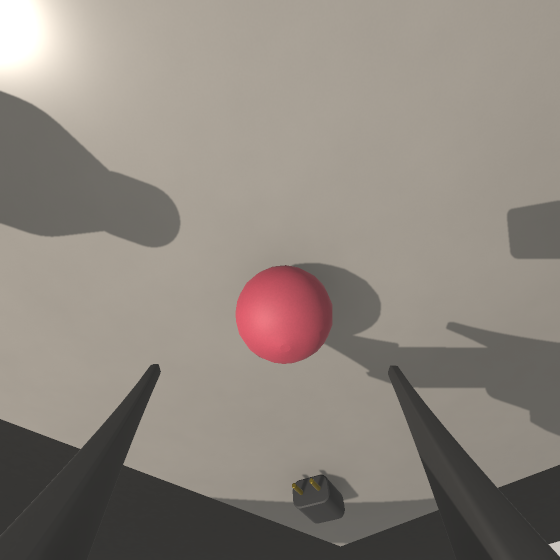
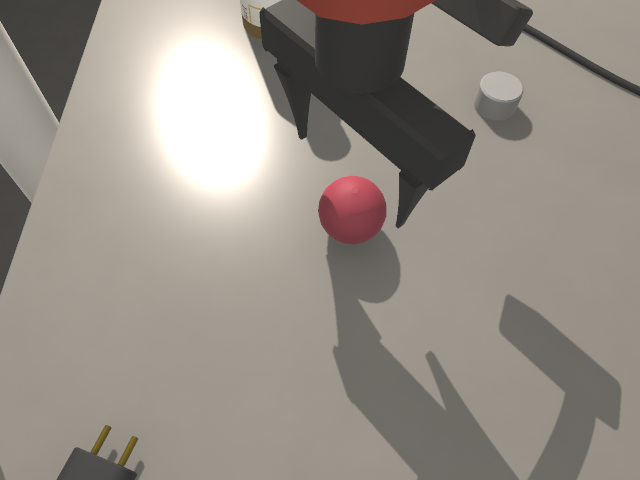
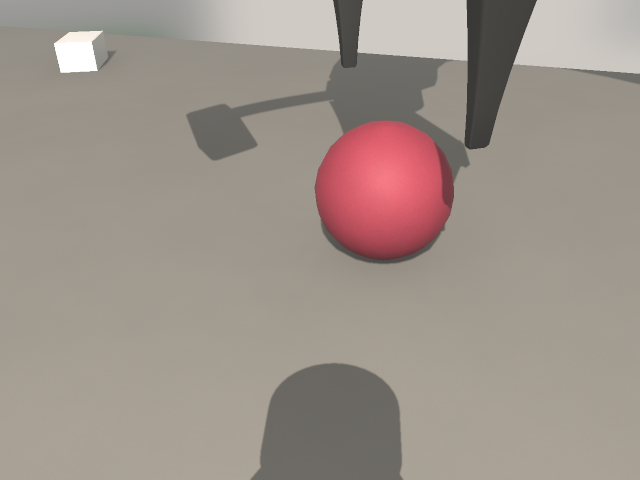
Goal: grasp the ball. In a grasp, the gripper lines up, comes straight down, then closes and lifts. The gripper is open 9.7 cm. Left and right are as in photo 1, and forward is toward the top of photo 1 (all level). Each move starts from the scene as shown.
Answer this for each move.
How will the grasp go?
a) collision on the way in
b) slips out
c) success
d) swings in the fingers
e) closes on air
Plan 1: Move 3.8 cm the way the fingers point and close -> c
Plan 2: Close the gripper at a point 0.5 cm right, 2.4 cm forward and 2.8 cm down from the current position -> b
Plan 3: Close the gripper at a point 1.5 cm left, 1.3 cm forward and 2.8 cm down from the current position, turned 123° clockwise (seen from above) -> b
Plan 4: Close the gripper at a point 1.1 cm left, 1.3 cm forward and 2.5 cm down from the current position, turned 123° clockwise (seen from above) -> b
